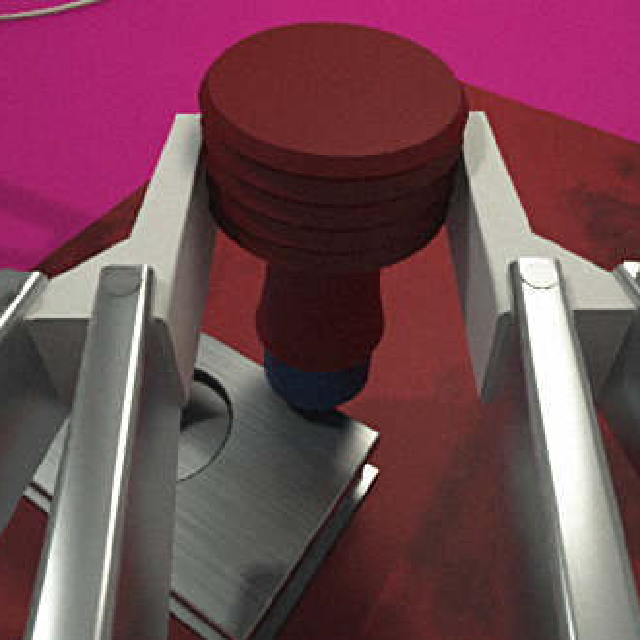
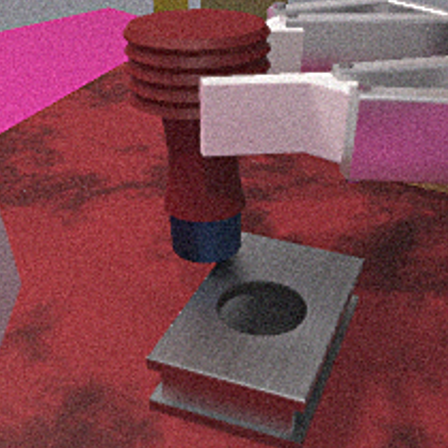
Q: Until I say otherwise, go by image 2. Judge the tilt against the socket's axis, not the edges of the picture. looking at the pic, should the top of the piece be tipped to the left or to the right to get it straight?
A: right
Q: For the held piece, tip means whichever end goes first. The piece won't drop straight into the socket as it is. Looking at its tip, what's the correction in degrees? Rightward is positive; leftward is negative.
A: -2.4°
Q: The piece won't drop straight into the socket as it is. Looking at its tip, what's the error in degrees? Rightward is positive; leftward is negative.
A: +2.4°
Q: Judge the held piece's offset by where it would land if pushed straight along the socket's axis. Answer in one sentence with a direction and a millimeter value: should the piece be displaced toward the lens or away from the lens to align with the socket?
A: It should be displaced 29.3 mm toward the lens.
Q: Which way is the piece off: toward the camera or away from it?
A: Away from the camera, 29.3 mm.
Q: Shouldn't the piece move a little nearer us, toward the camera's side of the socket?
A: Yes
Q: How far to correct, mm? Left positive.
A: -18.8 mm
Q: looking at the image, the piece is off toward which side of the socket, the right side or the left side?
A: the left side
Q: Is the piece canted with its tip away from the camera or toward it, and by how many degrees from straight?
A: Tip toward the camera, 3.1°
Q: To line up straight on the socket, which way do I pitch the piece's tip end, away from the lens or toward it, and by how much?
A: Away from the lens, 3.1°
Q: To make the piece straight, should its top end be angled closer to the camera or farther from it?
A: It should be angled closer to the camera.
